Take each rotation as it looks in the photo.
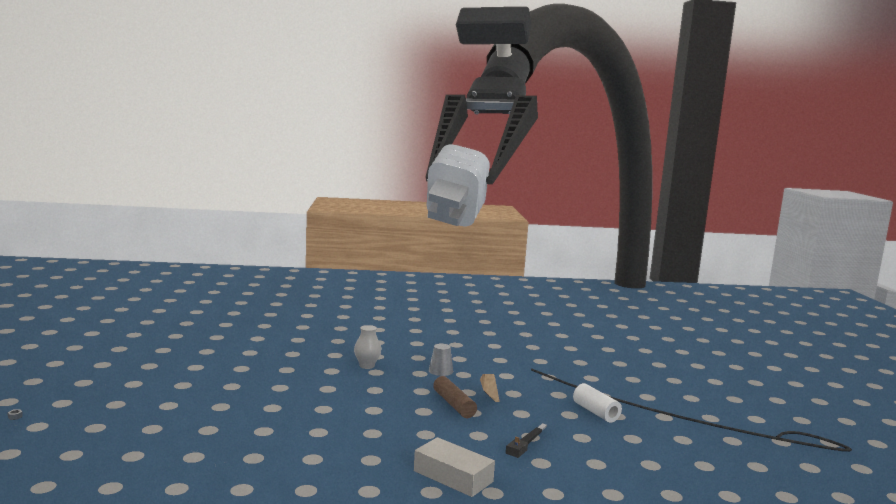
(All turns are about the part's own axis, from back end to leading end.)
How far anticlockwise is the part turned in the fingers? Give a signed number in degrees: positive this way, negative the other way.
-12
